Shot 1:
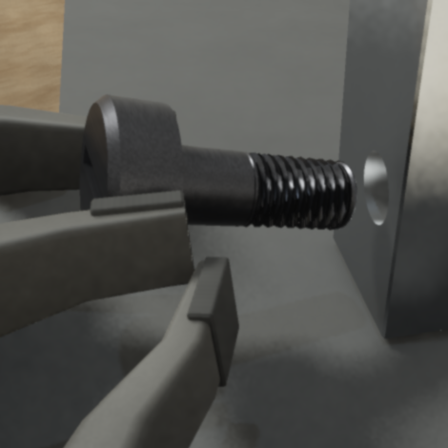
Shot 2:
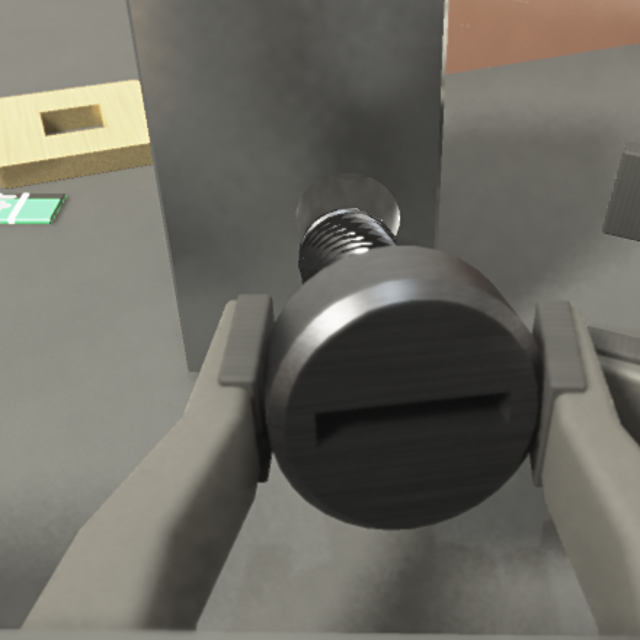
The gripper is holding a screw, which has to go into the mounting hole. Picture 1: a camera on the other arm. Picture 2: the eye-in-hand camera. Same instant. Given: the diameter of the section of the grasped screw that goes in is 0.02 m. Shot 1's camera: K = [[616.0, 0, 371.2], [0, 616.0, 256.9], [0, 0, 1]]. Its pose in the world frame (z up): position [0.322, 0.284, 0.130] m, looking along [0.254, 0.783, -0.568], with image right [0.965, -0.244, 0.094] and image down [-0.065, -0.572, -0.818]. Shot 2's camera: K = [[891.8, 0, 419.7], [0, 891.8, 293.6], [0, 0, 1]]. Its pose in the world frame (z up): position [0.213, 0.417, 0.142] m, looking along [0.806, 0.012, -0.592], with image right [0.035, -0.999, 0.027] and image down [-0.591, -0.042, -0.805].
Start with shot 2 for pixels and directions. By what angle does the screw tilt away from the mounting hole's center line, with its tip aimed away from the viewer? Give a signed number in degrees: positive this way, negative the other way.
15

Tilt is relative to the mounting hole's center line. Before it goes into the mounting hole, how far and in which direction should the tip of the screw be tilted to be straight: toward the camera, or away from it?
15° toward the camera

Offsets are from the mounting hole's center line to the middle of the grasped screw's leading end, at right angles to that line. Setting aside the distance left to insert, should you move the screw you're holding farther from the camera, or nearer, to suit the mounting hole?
Nearer

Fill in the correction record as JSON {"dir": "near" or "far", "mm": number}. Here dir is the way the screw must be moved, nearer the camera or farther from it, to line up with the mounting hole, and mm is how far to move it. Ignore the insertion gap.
{"dir": "near", "mm": 1.7}

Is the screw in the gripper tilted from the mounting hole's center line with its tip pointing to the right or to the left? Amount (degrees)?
9° left

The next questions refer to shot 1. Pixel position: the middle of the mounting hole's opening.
[375, 187]

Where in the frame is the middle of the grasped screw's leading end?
[339, 195]

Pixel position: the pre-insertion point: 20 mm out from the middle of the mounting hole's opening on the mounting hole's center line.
[308, 193]

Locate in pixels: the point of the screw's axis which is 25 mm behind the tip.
[258, 190]

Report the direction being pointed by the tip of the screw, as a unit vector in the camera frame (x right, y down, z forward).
[0.83, 0.00, 0.56]

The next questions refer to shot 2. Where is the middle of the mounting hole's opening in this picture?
[348, 218]

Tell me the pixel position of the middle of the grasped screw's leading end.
[347, 254]

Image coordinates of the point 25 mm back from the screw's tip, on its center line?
[366, 302]

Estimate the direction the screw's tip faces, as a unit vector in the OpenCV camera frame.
[-0.21, -0.37, 0.90]

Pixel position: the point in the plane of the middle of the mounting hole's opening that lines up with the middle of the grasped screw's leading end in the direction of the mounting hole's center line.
[348, 225]

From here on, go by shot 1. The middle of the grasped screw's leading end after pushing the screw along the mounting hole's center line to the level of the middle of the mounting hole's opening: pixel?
[375, 193]
